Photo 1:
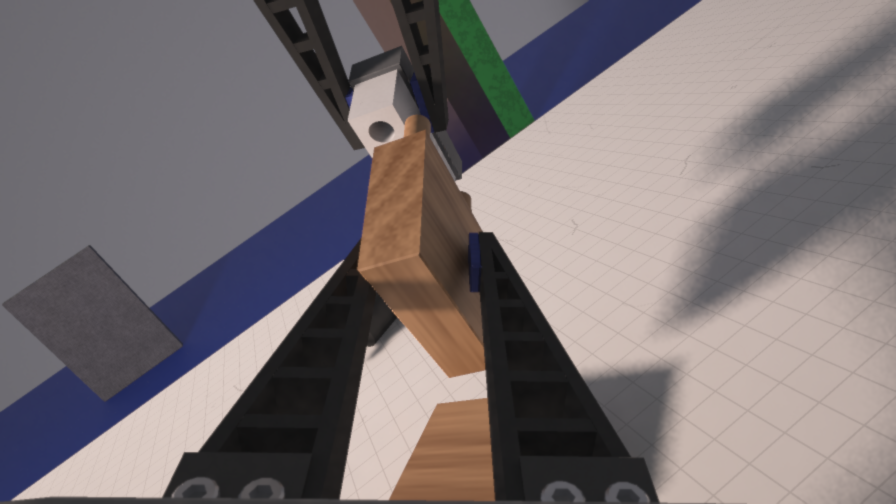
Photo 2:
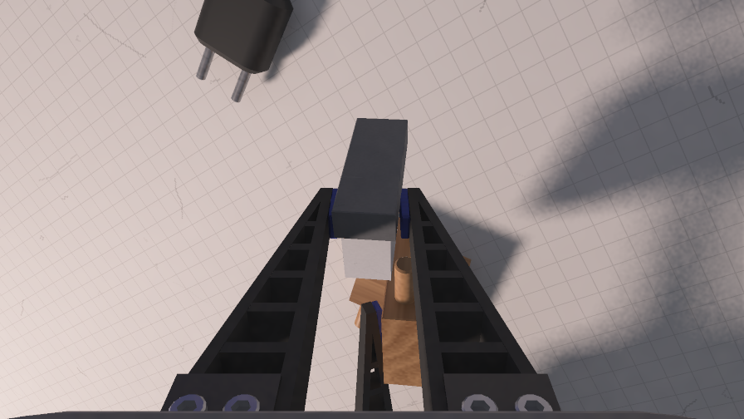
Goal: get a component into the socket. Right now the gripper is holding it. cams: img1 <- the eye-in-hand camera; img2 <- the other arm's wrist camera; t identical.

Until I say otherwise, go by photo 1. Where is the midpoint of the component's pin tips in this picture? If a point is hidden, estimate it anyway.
(440, 163)
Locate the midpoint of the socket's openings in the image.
(405, 170)
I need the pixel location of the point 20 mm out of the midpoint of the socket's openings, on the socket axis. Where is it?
(400, 220)
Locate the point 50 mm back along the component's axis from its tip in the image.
(436, 306)
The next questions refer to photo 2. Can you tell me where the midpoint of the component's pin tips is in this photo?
(409, 229)
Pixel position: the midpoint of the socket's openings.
(376, 228)
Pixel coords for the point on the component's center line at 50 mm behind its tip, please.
(407, 323)
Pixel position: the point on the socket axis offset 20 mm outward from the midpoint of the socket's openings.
(377, 271)
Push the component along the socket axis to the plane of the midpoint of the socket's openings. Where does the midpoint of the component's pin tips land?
(409, 228)
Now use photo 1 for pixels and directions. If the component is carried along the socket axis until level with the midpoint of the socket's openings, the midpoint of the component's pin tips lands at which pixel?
(440, 162)
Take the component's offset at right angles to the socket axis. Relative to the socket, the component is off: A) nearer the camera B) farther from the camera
A
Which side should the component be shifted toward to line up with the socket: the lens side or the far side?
the far side
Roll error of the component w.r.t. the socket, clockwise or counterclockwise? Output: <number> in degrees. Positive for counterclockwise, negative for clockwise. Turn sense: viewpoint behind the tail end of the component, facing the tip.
0
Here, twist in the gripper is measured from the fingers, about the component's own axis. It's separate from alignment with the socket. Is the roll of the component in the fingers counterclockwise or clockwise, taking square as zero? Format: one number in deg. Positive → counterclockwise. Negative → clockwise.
24
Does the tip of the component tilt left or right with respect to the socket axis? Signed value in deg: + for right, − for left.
-1
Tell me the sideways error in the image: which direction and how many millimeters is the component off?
Right, 9.7 mm
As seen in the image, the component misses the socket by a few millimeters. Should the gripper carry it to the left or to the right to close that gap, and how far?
To the left, 9.7 mm
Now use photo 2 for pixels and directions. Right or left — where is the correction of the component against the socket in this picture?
Left
